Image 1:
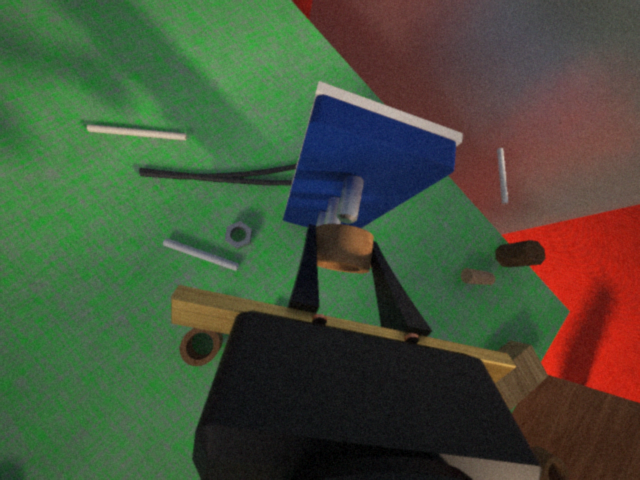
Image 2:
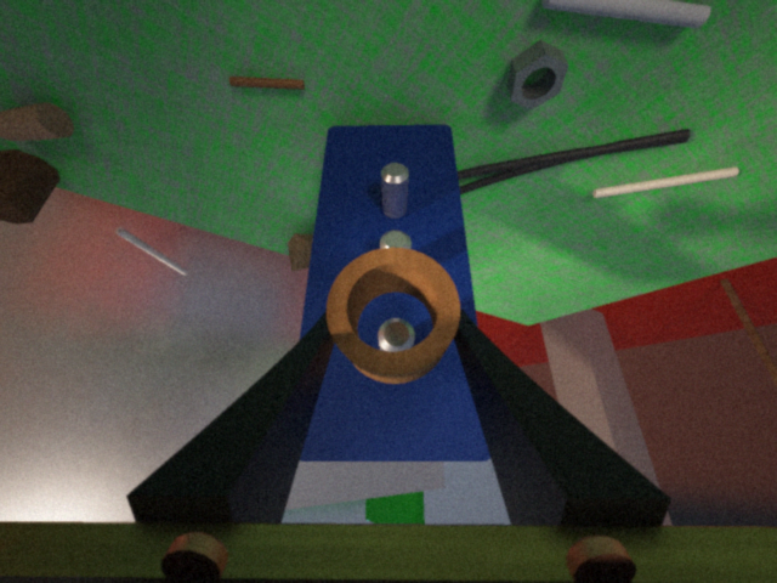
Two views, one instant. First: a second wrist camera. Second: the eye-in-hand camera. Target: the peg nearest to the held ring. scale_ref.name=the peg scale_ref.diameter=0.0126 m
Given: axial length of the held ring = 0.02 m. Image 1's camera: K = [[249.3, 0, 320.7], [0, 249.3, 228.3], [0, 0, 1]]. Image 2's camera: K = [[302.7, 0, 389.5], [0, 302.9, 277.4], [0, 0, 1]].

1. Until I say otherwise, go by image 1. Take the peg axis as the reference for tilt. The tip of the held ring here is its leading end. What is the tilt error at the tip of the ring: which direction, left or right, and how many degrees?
Left, 2°
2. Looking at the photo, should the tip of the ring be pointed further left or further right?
It should be pointed further right.
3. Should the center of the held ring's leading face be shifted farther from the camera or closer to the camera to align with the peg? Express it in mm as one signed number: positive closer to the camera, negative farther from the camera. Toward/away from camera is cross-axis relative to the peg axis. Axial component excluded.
0
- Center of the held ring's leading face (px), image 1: [344, 233]
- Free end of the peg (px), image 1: [345, 220]
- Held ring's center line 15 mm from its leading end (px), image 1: [340, 258]
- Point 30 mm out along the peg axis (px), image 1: [336, 270]
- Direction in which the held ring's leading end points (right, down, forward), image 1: [0.17, -0.94, 0.28]
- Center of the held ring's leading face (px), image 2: [395, 326]
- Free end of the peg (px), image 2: [396, 333]
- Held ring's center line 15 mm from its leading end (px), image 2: [393, 311]
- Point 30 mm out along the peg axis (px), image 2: [396, 300]
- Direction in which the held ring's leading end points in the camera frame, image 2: [0.05, 0.42, 0.90]
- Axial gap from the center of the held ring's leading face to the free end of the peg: 8 mm
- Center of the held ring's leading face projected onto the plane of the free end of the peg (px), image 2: [395, 333]
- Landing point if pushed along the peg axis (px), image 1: [346, 221]
